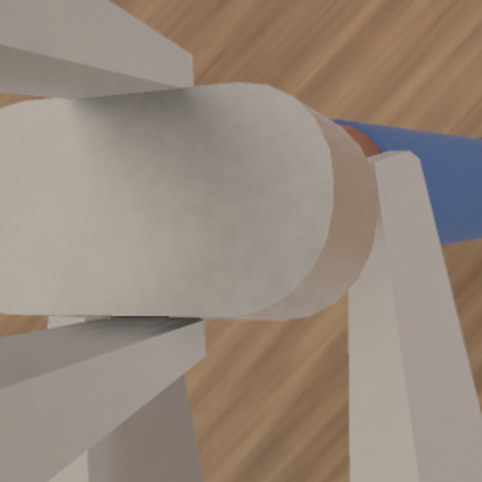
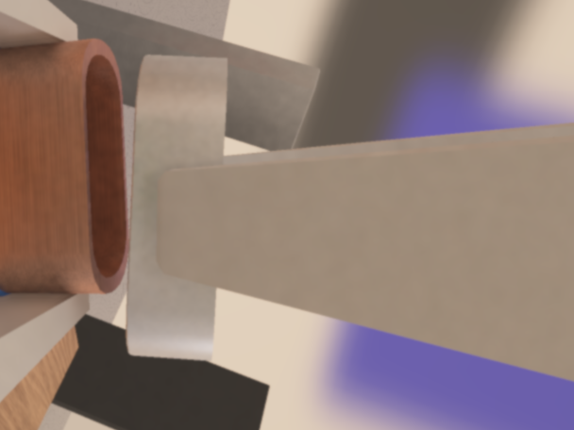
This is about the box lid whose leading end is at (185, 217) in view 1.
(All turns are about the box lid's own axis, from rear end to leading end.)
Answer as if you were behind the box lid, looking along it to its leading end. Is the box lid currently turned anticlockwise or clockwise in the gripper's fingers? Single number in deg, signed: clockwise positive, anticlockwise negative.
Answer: 1
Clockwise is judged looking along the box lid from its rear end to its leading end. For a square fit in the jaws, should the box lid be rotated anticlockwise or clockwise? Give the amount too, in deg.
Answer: 1° anticlockwise
